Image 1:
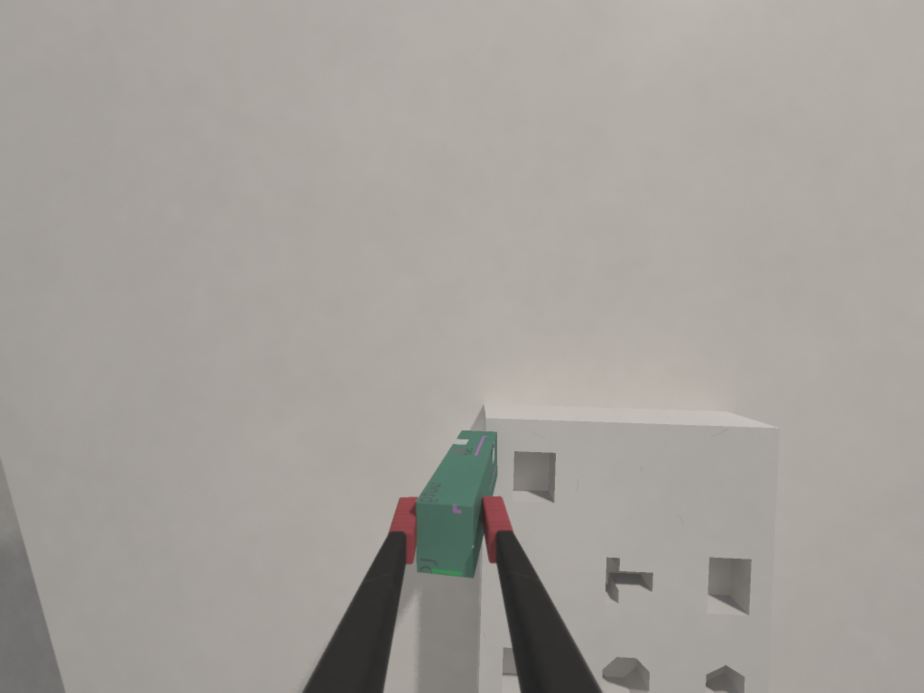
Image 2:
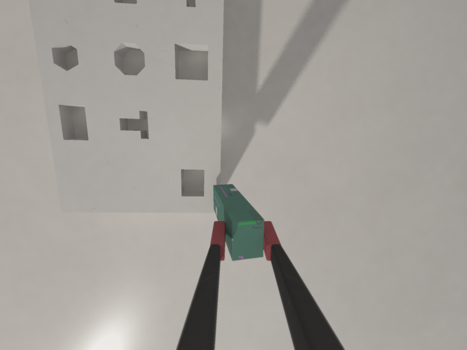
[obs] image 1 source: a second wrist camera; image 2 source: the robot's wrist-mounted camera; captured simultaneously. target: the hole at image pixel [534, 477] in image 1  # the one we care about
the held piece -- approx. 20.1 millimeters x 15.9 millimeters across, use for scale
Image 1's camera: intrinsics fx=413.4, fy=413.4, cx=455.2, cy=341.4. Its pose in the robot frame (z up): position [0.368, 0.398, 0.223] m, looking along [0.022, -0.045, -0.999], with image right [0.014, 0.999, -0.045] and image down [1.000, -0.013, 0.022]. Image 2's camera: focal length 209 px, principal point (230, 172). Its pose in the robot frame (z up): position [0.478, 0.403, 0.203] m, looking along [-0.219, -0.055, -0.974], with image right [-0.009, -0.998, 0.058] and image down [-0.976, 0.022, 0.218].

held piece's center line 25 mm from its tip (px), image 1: (471, 473)
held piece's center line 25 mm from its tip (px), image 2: (228, 206)
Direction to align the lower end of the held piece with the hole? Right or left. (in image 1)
right
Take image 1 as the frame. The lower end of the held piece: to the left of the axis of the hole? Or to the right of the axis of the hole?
left
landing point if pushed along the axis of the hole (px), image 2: (222, 195)
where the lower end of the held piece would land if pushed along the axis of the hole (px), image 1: (479, 451)
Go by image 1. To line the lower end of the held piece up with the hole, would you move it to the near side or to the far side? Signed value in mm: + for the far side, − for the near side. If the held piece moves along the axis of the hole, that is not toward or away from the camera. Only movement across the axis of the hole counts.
+17
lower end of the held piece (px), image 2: (223, 196)
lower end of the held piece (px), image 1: (479, 452)
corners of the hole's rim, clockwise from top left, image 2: (180, 169), (204, 169), (204, 196), (181, 196)
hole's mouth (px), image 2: (192, 183)
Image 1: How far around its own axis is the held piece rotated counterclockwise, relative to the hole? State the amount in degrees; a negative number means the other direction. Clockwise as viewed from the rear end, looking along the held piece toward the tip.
+2
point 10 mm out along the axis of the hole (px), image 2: (191, 186)
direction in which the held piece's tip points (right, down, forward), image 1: [0.19, -0.06, 0.98]
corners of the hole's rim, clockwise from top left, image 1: (514, 451), (555, 452), (554, 503), (512, 501)
